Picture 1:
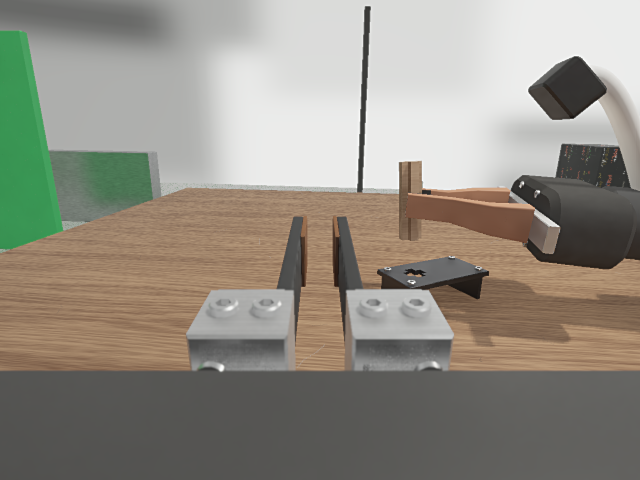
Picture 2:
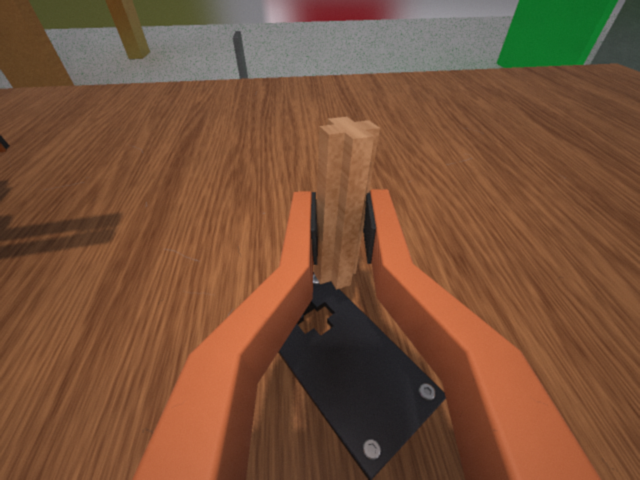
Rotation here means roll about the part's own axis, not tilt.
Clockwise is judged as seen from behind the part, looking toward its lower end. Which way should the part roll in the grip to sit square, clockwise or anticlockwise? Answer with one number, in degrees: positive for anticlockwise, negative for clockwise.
-24
